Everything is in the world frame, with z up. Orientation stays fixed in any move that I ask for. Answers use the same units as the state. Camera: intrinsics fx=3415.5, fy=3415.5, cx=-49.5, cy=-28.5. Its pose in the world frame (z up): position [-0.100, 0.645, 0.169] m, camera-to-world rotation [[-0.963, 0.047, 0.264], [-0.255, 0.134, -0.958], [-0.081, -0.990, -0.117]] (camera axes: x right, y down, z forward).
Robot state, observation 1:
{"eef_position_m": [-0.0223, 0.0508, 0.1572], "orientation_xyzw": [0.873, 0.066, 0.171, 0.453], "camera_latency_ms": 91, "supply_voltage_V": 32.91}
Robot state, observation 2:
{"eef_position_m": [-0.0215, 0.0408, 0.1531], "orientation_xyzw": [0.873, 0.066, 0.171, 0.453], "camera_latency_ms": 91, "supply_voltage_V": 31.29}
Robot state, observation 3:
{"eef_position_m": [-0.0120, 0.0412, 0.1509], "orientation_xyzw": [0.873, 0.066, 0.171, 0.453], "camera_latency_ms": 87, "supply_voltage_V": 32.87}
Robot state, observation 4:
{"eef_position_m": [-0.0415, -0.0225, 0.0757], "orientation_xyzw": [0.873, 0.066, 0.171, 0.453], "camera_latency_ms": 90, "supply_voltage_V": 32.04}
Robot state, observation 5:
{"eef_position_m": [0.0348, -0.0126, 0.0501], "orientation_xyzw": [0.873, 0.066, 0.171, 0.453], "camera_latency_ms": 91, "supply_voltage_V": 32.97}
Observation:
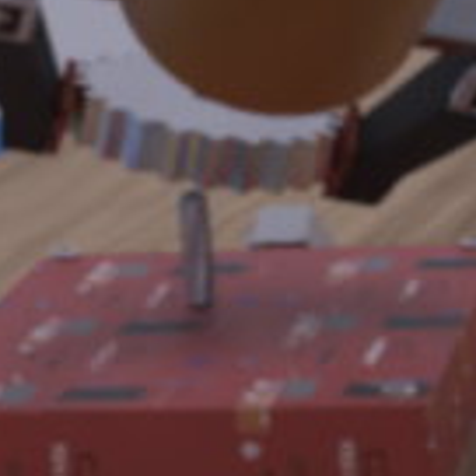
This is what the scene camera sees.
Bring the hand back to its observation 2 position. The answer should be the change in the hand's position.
[-0.0563, 0.0534, 0.1030]

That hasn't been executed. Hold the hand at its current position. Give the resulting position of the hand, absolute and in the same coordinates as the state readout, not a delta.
[0.0348, -0.0126, 0.0501]
